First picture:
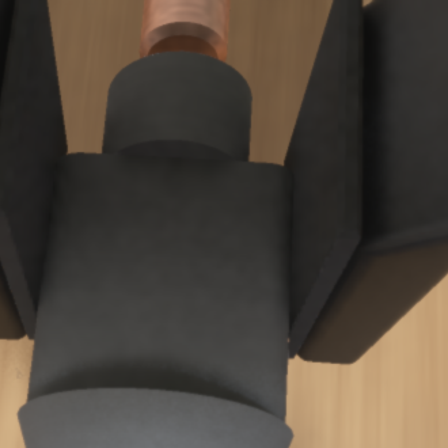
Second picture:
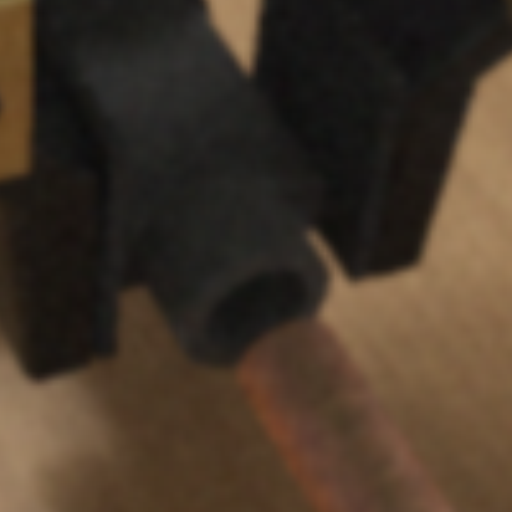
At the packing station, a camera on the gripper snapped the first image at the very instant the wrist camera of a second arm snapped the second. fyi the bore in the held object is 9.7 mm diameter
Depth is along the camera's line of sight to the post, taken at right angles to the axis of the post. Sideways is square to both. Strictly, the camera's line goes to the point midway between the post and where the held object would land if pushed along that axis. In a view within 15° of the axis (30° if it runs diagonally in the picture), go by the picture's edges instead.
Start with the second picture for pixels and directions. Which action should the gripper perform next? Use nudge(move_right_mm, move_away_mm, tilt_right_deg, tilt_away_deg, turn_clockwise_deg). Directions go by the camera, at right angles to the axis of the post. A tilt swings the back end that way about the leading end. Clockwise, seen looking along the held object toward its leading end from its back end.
nudge(0.0, 0.0, 0, 0, 0)
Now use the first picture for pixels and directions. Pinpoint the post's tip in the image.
(182, 60)
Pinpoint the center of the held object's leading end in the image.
(179, 99)
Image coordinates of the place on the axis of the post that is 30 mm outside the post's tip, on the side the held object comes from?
(160, 334)
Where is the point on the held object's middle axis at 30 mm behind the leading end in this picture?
(156, 382)
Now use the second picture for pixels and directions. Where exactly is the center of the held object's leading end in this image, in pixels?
(257, 311)
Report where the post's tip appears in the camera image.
(282, 351)
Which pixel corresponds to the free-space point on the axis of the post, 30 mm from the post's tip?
(137, 119)
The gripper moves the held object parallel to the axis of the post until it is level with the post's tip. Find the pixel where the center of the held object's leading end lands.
(282, 351)
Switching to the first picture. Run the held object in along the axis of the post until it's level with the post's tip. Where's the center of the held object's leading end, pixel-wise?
(182, 60)
